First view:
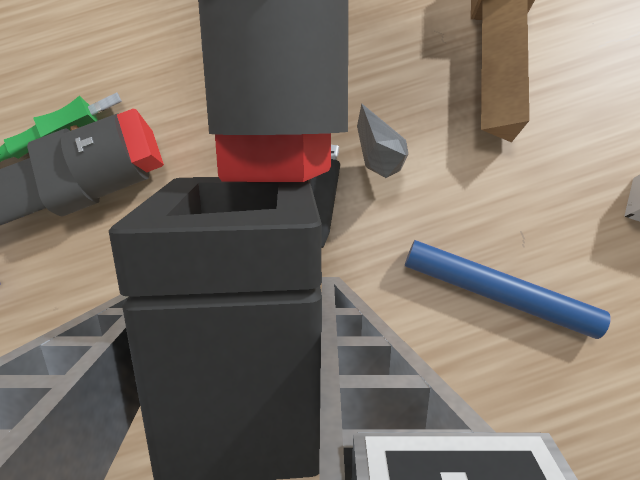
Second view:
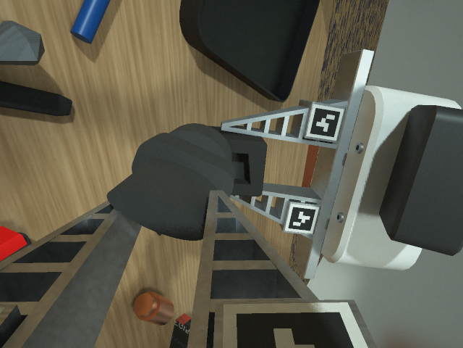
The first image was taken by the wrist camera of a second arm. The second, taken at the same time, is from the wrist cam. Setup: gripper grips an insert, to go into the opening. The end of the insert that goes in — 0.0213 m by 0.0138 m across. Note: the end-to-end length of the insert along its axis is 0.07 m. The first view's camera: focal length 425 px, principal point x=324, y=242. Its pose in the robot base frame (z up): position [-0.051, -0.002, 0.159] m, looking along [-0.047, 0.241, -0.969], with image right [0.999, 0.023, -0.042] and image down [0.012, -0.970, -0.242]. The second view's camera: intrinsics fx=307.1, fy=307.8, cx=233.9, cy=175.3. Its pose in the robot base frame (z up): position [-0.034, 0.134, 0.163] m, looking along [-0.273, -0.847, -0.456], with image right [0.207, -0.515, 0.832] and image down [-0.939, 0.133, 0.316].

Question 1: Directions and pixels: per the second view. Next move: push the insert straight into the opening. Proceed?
Not yet. Swing the insert's tail end 3° right, pivoting on its tip. Roll it 20° counterclockwise, as seen from its tail end. Move the insert 11.2 mm right and 8.5 mm down in the image. Then slide it straight in.
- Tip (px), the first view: x=282, y=175
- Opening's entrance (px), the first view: x=231, y=195
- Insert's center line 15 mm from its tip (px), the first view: x=279, y=86
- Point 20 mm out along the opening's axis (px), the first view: x=220, y=53
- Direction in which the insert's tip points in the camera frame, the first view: [0.01, 0.96, 0.28]
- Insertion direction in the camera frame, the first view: [0.00, 0.94, 0.33]
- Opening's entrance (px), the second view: x=227, y=168
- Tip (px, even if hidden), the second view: x=201, y=149
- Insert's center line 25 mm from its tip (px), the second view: x=192, y=163
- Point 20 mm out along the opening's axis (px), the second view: x=228, y=181
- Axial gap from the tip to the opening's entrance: 0.9 mm
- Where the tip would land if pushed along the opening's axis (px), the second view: x=201, y=149
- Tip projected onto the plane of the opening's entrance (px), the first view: x=282, y=179
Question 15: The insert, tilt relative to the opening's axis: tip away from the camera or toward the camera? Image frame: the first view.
Toward
